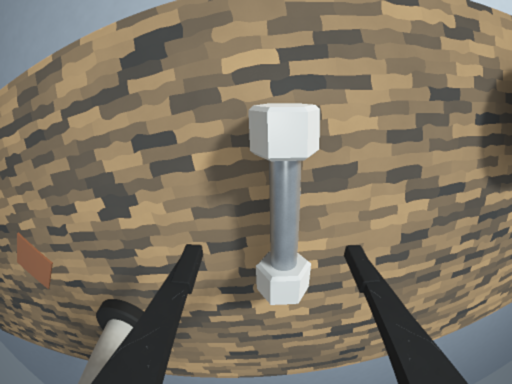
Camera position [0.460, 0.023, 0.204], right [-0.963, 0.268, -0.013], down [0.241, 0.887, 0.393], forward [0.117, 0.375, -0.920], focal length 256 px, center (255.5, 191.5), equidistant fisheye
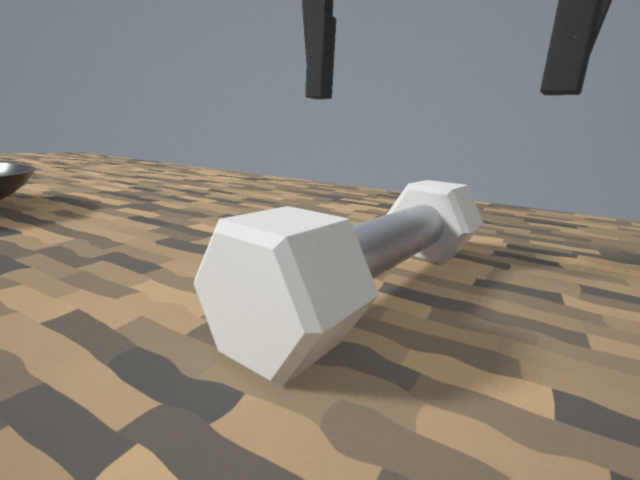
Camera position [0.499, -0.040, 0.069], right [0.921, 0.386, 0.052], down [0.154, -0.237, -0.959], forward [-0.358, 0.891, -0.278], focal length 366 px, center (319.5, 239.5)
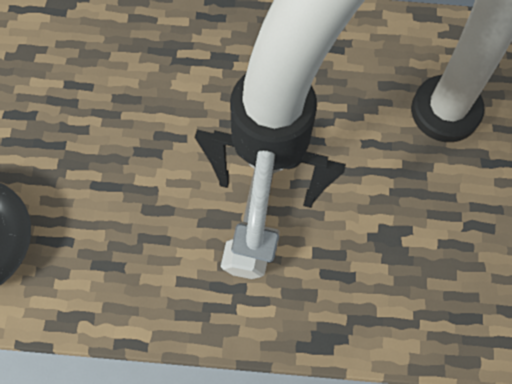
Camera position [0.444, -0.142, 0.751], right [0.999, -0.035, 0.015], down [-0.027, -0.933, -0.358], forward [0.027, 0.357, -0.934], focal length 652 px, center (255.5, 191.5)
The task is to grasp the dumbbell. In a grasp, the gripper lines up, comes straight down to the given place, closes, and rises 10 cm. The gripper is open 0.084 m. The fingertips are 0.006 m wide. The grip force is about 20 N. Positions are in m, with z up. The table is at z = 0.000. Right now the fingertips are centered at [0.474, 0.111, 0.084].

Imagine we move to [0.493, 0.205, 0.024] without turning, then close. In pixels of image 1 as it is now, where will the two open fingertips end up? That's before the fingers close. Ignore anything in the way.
[232, 292] and [316, 291]

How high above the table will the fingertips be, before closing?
0.024 m

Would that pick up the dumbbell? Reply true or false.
false
